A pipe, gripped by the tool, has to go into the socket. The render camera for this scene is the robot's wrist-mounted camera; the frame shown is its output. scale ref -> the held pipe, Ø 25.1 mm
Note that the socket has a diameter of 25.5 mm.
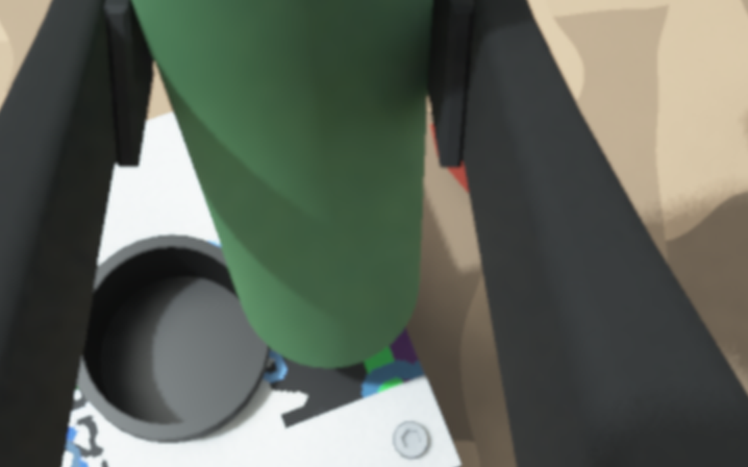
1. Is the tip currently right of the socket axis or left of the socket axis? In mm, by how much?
23 mm right

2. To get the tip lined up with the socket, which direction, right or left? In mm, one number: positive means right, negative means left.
-23

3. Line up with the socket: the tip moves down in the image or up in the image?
down

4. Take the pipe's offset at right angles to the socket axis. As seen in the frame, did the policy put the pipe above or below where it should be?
Above

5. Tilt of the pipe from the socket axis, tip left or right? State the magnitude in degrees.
2.9 deg right

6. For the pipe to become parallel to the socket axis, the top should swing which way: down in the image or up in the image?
down

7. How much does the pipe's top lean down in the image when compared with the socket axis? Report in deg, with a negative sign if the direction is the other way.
-4.1

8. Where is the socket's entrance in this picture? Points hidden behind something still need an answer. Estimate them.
[168, 332]

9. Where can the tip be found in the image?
[328, 276]

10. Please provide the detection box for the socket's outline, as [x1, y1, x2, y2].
[80, 246, 255, 424]

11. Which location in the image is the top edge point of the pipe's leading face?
[327, 190]

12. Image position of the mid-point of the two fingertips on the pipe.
[289, 1]

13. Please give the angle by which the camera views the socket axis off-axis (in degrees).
12.6

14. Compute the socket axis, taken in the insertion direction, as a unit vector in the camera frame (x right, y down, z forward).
[0.02, 0.43, 0.90]

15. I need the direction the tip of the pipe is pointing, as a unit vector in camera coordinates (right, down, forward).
[0.07, 0.50, 0.86]

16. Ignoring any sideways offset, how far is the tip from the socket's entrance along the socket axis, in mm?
Unclear when looking along the axis: roughly 0 to 21 mm. A look from the side would help.

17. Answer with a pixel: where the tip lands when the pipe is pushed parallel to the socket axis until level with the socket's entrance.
[328, 294]

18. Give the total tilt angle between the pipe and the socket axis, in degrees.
5.0
